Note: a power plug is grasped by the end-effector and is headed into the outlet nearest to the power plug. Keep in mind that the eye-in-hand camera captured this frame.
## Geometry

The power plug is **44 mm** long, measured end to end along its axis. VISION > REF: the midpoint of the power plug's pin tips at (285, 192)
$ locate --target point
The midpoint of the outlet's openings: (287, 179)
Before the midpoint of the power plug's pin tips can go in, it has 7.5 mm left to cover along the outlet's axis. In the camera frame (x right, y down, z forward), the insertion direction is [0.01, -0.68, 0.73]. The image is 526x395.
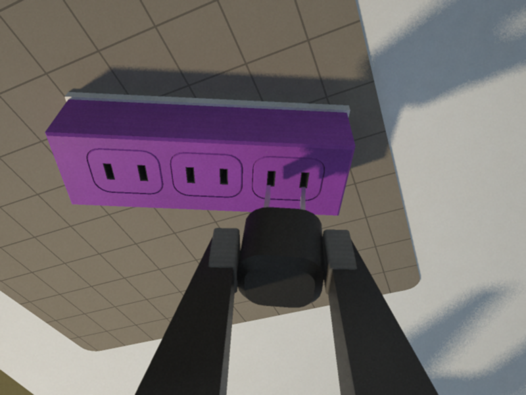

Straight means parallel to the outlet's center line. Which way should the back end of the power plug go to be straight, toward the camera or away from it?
Away from the camera, by 4°.
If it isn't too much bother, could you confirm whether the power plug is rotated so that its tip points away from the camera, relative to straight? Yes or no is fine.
Yes
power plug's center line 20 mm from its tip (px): (283, 230)
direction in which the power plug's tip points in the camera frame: [0.08, -0.63, 0.77]
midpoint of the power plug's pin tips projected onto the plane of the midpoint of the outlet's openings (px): (285, 179)
